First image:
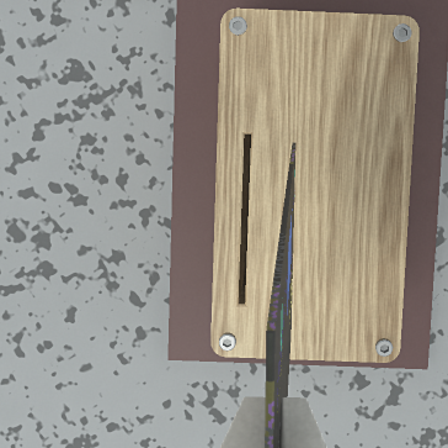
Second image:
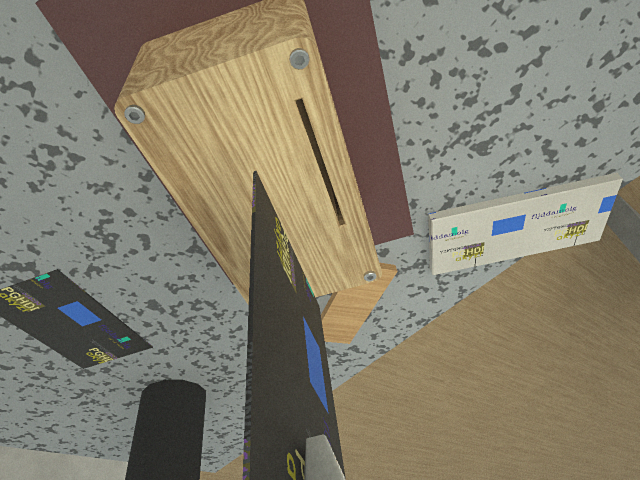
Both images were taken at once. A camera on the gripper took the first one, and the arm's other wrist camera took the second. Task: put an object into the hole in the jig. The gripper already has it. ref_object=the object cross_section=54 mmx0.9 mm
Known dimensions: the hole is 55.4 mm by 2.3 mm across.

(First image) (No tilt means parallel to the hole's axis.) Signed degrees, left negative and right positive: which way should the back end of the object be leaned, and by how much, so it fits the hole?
+3°
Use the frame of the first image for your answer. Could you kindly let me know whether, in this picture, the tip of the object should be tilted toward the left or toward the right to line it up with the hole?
The tip should be tilted toward the left.
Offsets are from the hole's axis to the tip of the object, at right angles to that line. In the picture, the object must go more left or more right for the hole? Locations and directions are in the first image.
More left
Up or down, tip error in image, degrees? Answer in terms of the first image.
Up 9°
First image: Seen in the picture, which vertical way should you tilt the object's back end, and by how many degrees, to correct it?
Up, 9°
